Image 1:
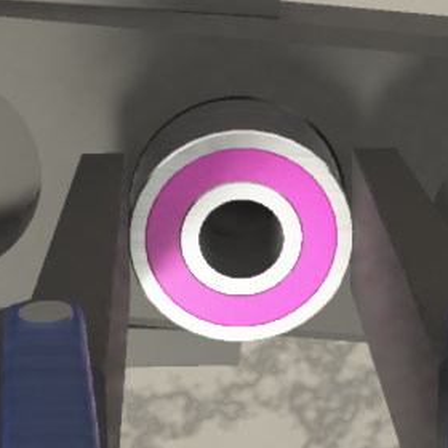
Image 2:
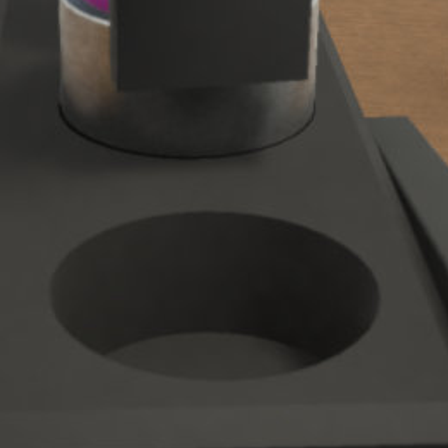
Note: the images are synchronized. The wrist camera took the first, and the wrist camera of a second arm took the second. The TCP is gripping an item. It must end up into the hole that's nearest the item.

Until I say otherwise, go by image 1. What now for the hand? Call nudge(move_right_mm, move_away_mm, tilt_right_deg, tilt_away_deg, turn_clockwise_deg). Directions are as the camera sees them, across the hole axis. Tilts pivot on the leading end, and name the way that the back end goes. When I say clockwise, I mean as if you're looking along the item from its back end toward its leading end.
nudge(0.2, 0.0, 0, 0, 0)
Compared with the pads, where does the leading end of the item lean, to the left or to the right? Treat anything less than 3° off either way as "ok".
ok
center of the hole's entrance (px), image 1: (237, 200)
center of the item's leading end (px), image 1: (236, 201)
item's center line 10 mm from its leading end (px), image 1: (240, 228)
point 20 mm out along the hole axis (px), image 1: (245, 257)
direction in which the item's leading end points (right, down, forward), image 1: [-0.04, -0.30, 0.95]
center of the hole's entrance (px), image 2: (186, 104)
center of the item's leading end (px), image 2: (187, 102)
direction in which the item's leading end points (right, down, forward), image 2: [0.00, 0.91, 0.41]
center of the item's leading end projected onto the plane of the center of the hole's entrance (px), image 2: (187, 104)
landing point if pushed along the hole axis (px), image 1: (236, 200)
